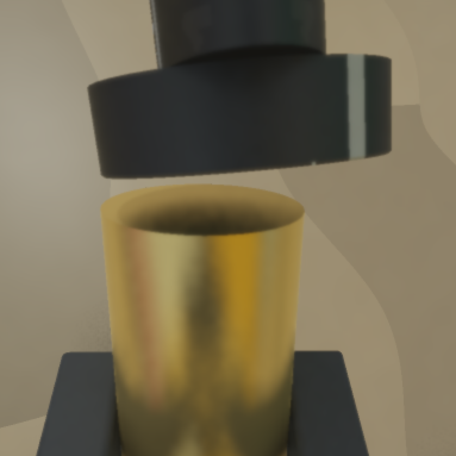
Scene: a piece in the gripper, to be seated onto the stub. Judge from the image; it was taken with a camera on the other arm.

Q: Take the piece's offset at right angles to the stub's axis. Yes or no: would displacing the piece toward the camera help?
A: No
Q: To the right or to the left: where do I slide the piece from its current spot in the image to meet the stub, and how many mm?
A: To the left, 5.1 mm
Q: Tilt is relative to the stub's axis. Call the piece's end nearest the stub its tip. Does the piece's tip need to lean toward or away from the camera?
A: It needs to lean away from the camera.
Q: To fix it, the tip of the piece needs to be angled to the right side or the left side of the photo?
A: It needs to be angled to the left side.
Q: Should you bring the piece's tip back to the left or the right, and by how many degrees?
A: The left, 6°
